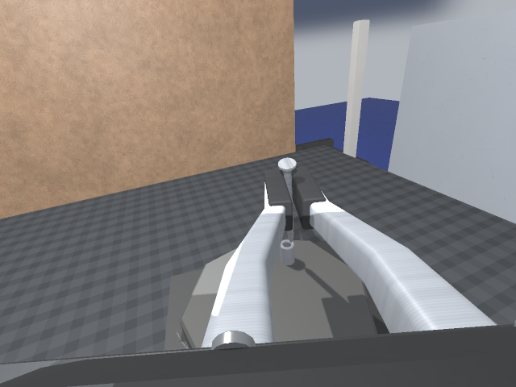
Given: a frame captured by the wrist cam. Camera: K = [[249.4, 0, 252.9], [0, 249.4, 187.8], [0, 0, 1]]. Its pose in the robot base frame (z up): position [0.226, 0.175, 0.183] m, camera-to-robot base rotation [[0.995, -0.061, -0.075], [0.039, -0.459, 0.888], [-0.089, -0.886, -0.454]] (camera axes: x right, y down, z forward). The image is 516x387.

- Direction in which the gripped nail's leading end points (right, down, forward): [0.13, 0.71, 0.69]
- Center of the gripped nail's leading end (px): [291, 242]
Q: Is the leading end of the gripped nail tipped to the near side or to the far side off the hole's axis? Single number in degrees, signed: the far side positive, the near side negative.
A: +17
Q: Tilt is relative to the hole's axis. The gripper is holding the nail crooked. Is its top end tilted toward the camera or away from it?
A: toward
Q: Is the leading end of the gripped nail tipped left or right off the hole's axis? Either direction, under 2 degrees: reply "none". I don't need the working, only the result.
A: none
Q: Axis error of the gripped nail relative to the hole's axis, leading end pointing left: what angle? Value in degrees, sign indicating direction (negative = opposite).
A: -1
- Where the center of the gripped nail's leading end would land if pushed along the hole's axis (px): [291, 245]
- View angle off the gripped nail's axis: 33 degrees
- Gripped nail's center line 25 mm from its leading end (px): [289, 211]
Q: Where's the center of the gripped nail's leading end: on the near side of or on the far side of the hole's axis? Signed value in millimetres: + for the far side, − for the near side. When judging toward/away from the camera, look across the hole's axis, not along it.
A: -0.8
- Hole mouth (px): [287, 244]
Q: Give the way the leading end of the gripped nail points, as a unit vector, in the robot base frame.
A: [0.04, 0.29, -0.96]
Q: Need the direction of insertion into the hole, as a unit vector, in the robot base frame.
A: [0.00, 0.00, -1.00]
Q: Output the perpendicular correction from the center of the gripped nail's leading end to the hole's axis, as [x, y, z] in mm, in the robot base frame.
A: [-2.0, 1.0, 0.0]
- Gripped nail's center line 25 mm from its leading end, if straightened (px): [290, 201]
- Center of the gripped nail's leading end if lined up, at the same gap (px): [287, 241]
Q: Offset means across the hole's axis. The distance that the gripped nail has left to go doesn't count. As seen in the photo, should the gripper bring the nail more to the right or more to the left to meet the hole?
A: It should bring it more to the left.
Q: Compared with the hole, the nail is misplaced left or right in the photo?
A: Right
